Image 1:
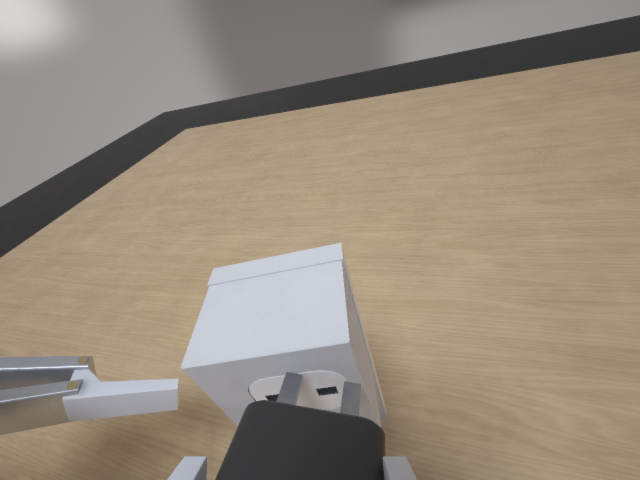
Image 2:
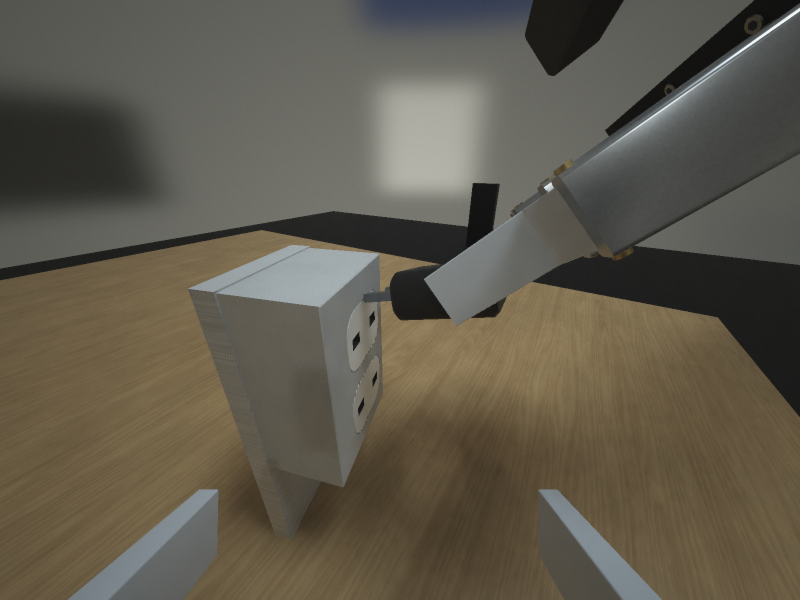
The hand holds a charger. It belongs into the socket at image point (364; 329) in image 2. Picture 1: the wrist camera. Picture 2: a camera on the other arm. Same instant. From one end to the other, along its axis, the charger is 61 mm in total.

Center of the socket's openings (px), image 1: [301, 394]
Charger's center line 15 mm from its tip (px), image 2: [403, 291]
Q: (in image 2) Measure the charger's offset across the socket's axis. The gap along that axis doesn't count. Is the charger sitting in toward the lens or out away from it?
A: out
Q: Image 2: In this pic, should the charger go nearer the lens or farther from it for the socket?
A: Nearer
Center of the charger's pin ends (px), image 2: [377, 293]
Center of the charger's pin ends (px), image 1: [323, 380]
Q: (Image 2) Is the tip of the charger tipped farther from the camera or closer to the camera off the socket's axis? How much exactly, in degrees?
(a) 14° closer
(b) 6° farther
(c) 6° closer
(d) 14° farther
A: d
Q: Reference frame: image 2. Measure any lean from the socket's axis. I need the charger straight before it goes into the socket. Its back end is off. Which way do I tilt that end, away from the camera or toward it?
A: Away from the camera.
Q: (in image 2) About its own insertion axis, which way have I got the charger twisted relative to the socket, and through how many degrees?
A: Clockwise, through 14 degrees.
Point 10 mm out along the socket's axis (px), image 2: [383, 331]
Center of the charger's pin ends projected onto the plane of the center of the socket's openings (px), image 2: [372, 293]
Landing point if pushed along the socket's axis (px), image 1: [323, 372]
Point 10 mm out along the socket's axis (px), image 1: [300, 420]
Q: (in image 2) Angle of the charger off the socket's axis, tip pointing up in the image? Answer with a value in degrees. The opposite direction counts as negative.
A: -9
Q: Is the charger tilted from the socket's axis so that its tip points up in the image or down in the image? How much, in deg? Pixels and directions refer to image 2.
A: 9° down
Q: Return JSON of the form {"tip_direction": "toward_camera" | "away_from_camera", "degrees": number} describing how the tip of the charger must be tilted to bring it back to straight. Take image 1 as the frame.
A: {"tip_direction": "toward_camera", "degrees": 12}
